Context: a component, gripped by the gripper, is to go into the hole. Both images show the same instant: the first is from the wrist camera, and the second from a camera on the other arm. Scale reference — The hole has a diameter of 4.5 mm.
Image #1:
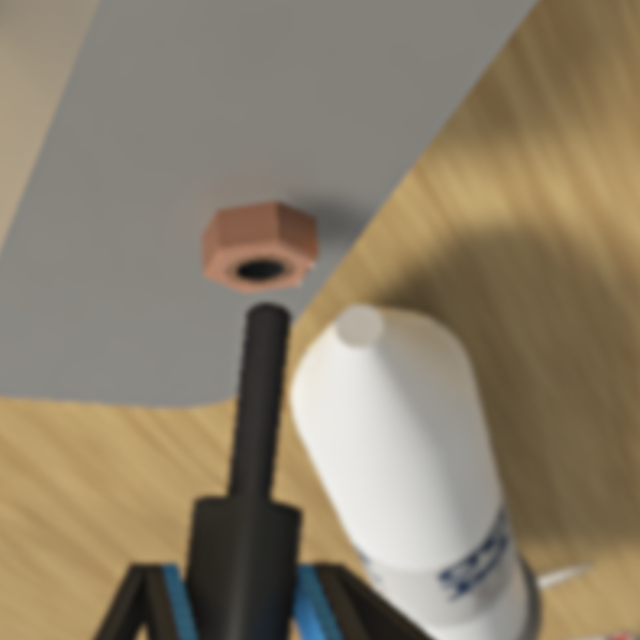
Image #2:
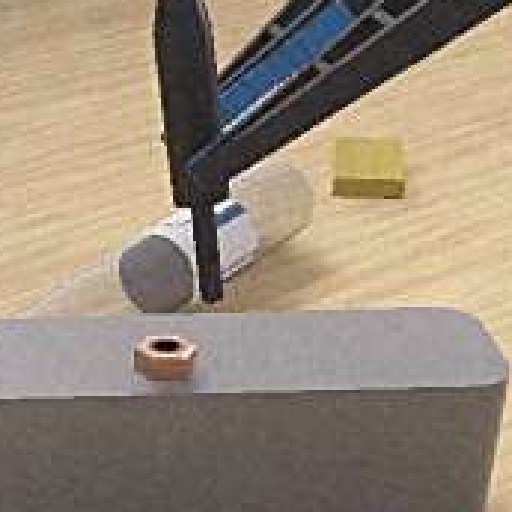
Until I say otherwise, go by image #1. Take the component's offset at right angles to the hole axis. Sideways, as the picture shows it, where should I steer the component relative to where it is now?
Further left

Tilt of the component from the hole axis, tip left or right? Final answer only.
right

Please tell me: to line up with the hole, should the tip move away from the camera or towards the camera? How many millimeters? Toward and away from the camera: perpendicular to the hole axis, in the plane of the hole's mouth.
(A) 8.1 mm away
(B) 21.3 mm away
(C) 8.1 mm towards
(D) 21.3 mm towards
A

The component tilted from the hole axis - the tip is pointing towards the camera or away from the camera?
towards

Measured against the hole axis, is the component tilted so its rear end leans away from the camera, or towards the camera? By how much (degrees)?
away, 7 degrees

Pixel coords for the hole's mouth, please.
(260, 269)

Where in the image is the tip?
(270, 307)

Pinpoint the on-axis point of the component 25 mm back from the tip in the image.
(239, 587)

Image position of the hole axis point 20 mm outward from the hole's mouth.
(268, 472)

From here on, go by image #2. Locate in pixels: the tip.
(213, 300)

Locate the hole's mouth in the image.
(165, 346)

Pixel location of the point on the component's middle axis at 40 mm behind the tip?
(186, 70)

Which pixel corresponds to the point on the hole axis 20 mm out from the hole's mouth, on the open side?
(172, 239)

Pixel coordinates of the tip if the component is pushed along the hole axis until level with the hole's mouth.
(209, 340)

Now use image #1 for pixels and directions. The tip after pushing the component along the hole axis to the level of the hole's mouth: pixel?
(266, 228)

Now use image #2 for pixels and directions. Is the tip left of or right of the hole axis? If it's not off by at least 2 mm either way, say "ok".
right

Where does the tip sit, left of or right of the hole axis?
right
